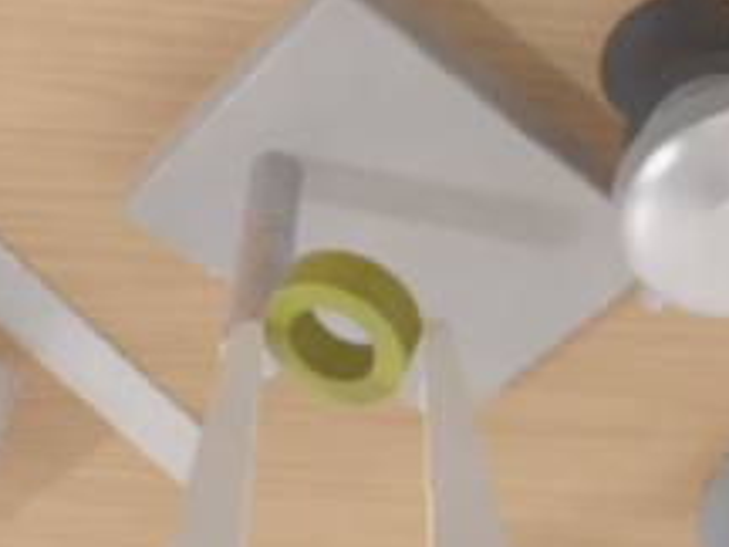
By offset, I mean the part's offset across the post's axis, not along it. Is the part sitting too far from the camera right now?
No
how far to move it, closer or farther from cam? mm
farther, 13.9 mm
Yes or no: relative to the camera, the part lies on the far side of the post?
No
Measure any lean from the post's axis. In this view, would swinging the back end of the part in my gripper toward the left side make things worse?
Yes
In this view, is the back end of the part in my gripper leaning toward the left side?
Yes
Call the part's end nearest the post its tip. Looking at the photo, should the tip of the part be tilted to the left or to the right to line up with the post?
To the left.
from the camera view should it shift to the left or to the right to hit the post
to the left
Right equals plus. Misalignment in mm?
13.1 mm
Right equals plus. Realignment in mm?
-13.1 mm
